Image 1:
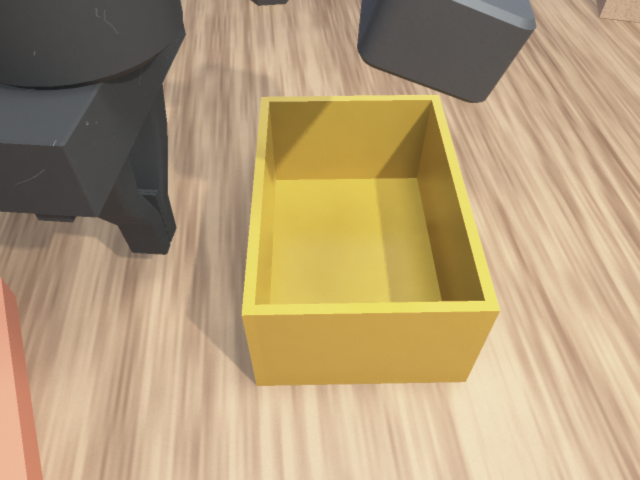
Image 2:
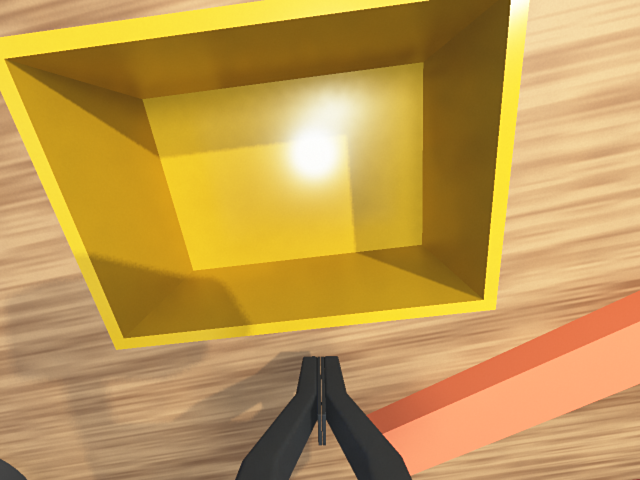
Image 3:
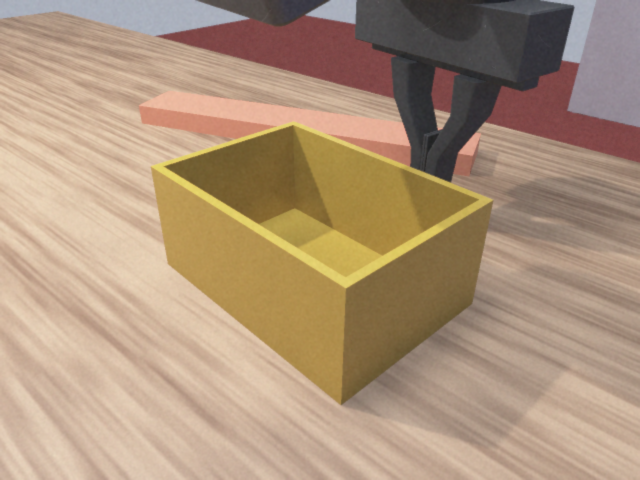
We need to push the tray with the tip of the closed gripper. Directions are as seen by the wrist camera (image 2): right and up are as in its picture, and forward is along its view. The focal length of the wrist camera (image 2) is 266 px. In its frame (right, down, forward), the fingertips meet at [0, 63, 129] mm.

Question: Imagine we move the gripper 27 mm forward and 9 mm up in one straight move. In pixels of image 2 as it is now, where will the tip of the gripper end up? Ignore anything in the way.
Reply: [320, 331]

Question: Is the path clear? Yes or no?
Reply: No
